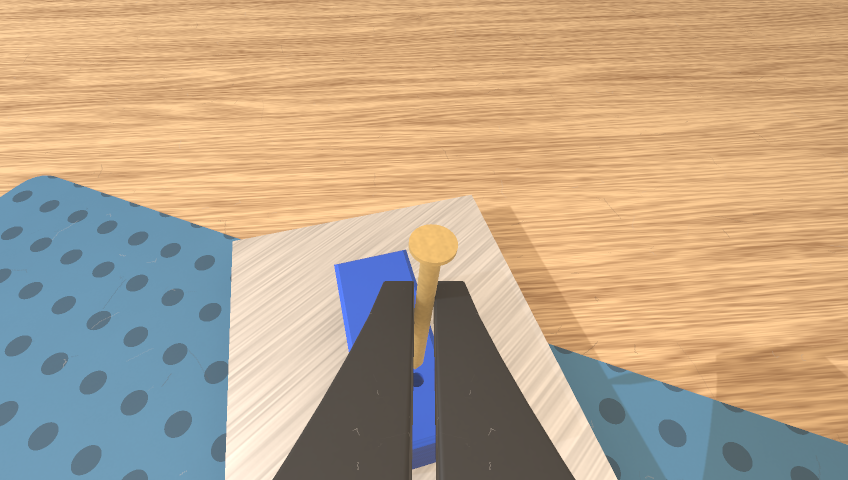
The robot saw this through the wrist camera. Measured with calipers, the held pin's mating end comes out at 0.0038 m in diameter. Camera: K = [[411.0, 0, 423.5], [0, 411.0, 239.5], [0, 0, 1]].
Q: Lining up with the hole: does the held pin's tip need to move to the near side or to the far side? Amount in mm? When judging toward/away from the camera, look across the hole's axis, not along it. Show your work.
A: Tip at [414, 368], hole at [416, 379]
Gap along the axis ≈ 3.2 mm
Pushed straight in, it lands at [415, 373]
Its miss has a component of 6.8 px to the far side
Scale that way ≈ 3.5 px/mm
Offset = 6.8 / 3.5 = 1.9 mm
Final answer: 1.9 mm to the near side
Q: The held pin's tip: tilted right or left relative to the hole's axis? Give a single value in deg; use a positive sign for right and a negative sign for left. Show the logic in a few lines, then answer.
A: Tip at [414, 368]
50 mm back along its center line: [430, 260]
If it were straight, that would be at [410, 254]
The difference has a component of 20.3 px right
At about 5.53 px/mm, that's 20.3 / 5.53 = 3.7 mm
Its tail end leans asin(3.7 / 50) = 4° that way, so its tip points left
Final answer: -4
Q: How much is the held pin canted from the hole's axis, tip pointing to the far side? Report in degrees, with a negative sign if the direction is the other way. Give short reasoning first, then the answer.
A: If it were straight, the held pin would be seen about 23° from end-on
It's seen about 22° from end-on
Its tail end leans 23 - 22 = 1° to the near side, so its tip points to the far side
Final answer: +1
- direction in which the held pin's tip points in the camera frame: [-0.07, 0.63, 0.77]
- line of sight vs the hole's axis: 22°
